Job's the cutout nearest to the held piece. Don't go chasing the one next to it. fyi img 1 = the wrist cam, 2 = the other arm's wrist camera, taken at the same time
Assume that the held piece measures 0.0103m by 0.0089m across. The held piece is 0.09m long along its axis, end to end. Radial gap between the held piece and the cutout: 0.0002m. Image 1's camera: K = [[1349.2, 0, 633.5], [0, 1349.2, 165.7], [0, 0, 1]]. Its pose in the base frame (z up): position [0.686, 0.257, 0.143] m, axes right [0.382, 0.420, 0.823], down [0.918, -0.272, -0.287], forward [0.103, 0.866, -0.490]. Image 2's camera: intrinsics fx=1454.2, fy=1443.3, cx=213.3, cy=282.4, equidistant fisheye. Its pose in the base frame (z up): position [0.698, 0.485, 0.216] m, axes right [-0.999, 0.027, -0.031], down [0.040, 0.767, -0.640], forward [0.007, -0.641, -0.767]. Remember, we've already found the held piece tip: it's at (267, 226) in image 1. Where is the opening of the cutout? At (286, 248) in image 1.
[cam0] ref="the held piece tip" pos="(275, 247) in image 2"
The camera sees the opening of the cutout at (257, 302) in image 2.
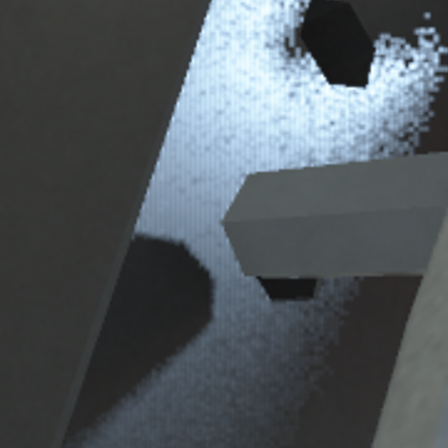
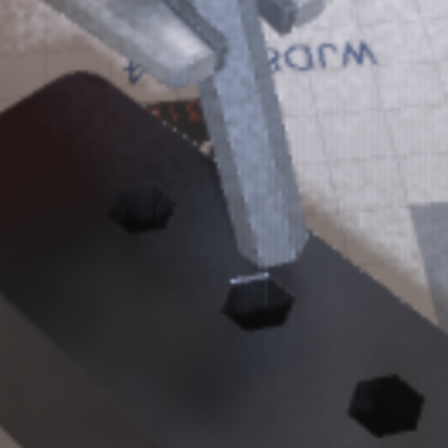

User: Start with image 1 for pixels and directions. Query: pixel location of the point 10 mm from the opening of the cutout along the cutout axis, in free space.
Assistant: (362, 220)

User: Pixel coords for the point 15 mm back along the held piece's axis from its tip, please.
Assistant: (381, 218)

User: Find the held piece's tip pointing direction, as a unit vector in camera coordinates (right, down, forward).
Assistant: [-0.79, 0.07, 0.61]

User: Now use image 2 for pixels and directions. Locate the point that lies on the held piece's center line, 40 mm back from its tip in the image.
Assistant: (218, 13)

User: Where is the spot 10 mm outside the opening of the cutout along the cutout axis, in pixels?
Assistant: (256, 257)

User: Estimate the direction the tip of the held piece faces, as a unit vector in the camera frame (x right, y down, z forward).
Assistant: [0.21, 0.75, 0.62]

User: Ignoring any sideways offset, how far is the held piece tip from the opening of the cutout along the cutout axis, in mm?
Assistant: 5 mm

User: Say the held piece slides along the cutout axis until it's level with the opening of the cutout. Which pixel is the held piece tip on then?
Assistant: (275, 269)

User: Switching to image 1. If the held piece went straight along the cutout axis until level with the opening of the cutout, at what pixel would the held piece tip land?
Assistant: (229, 241)

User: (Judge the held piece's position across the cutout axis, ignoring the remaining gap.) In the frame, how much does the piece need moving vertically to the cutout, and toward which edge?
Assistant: 2 mm, toward the bottom edge

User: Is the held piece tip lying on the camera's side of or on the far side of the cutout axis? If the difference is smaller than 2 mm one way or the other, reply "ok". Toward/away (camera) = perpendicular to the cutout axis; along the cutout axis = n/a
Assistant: Camera's side

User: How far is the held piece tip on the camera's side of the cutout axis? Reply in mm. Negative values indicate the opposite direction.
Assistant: +6

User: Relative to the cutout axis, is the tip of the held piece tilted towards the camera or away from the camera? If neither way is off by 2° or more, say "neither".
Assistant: Away

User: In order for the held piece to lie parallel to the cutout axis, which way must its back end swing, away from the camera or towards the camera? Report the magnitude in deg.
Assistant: Away, 10°

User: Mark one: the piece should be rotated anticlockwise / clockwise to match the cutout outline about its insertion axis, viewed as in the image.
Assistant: anticlockwise

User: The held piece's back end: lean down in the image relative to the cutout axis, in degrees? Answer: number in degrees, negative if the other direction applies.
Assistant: +11

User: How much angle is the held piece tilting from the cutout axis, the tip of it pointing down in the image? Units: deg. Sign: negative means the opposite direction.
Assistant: -11
